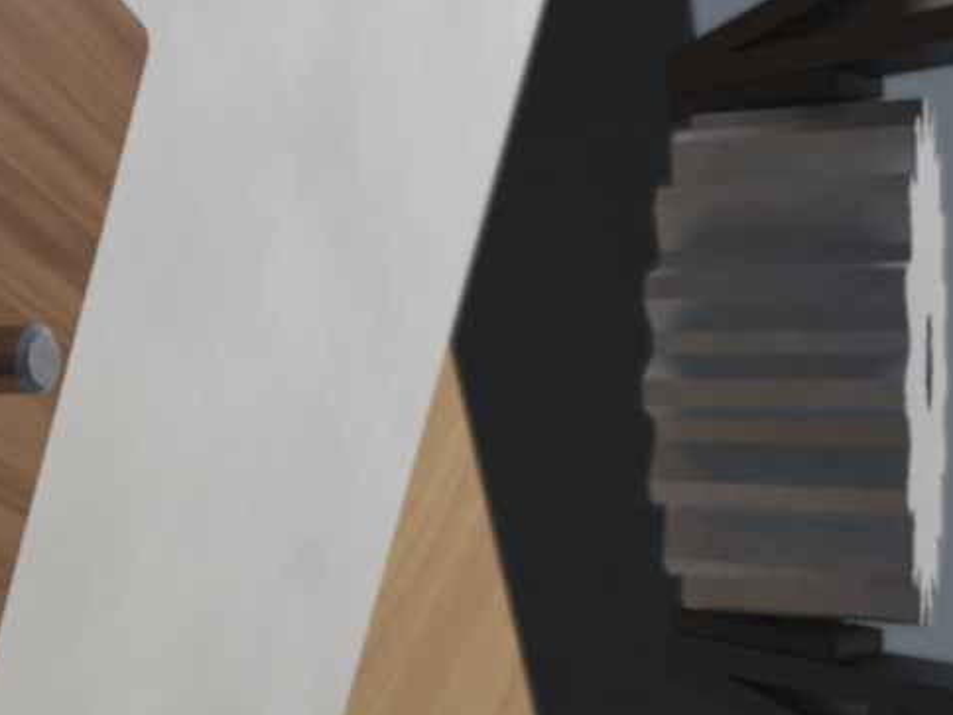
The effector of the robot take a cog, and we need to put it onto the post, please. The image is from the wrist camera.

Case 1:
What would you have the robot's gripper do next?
Move the cog 1.3 mm toward the viewer. Then slide it straight on.
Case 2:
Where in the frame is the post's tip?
(45, 359)
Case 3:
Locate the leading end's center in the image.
(704, 362)
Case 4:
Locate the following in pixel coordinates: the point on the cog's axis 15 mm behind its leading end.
(880, 362)
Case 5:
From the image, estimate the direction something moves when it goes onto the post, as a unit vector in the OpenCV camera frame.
[-0.88, 0.00, 0.47]
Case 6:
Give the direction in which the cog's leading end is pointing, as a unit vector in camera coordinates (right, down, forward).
[-0.88, 0.00, 0.47]
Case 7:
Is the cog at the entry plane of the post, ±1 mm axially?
No
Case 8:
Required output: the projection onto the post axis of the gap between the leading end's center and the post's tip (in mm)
74.2 mm
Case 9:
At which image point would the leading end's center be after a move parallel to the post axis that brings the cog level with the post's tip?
(52, 363)
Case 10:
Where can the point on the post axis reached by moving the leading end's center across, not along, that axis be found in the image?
(701, 357)
